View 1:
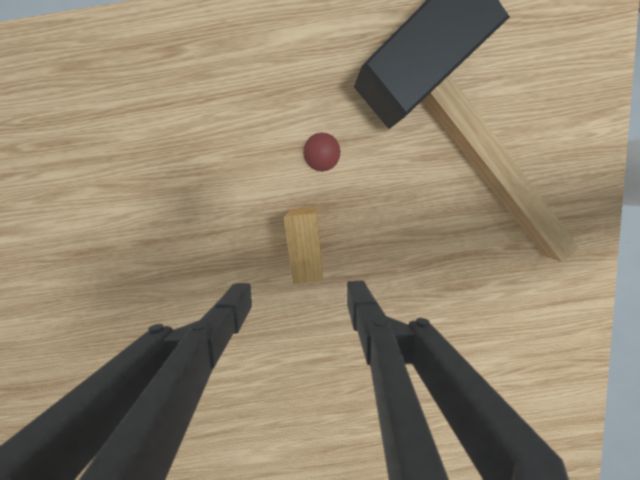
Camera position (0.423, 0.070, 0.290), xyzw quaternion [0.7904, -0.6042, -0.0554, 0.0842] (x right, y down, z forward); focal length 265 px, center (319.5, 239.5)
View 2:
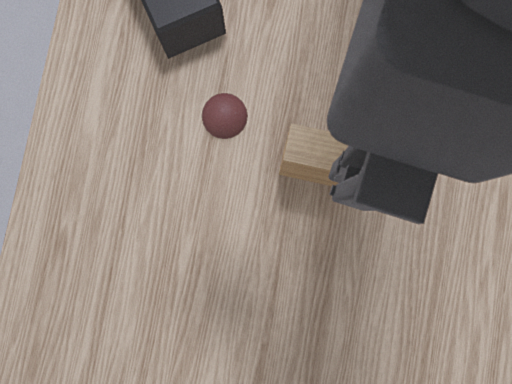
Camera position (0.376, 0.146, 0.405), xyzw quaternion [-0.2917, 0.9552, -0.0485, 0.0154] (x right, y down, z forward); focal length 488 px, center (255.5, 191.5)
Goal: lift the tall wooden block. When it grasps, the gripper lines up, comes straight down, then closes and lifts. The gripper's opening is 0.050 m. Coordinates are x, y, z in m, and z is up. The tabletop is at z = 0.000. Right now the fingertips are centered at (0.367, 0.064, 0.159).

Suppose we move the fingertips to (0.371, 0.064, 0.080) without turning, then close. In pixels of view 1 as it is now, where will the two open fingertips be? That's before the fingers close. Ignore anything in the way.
(275, 251) and (336, 250)

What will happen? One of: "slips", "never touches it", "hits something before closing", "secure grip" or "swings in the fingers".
never touches it
